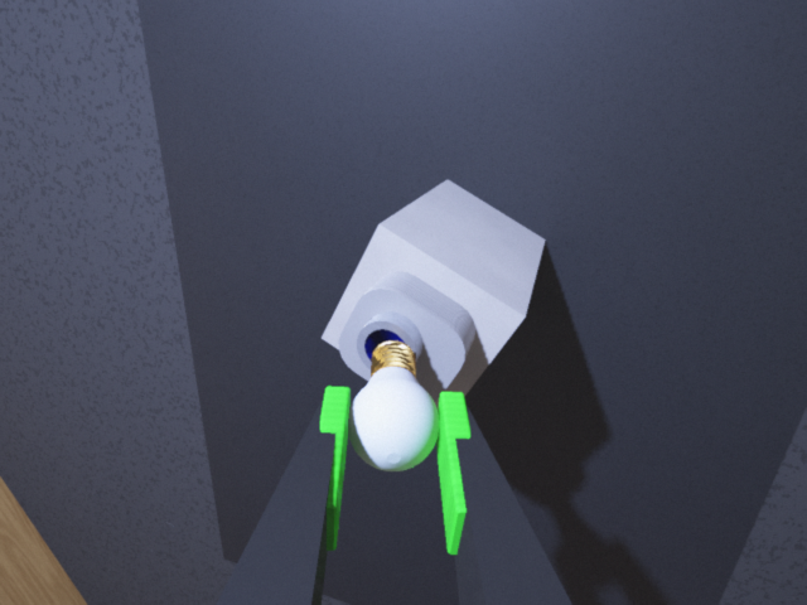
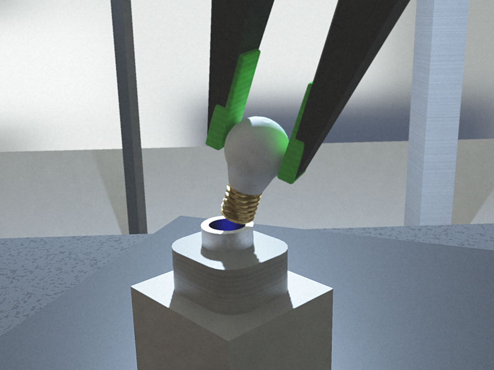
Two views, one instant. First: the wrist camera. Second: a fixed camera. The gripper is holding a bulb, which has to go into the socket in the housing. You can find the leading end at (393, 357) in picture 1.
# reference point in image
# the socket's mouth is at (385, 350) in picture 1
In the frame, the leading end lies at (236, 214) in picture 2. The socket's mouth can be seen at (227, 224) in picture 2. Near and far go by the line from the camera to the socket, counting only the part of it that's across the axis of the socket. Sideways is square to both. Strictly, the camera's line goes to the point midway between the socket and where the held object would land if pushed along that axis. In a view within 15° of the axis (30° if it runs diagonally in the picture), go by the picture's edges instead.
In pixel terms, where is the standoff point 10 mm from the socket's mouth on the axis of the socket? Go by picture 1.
(374, 364)

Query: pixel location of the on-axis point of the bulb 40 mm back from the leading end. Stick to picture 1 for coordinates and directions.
(393, 453)

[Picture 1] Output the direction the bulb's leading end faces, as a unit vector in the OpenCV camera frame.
[-0.02, -0.50, 0.87]

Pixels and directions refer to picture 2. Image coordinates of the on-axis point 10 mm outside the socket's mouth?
(226, 200)

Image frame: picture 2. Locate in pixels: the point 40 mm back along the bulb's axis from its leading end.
(264, 124)

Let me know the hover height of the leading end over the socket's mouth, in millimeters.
4.3 mm

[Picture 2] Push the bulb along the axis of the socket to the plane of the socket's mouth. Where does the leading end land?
(237, 225)

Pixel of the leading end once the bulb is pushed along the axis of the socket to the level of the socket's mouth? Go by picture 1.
(397, 351)

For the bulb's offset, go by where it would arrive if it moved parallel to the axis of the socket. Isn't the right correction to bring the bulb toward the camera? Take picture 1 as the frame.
No

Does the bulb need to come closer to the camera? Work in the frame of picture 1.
No.

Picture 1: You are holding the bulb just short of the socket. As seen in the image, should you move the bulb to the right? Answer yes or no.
No

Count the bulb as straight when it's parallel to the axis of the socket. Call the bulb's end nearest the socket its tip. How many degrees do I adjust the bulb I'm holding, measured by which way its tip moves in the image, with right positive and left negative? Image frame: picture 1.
20°

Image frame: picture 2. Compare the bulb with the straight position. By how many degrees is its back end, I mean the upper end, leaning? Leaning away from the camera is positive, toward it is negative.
-14°

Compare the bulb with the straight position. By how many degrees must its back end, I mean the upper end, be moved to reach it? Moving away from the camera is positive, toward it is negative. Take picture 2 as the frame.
+14°

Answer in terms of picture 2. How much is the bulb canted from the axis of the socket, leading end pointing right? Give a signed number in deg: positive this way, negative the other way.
-16

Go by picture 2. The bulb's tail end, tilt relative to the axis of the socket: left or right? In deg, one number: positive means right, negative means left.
16
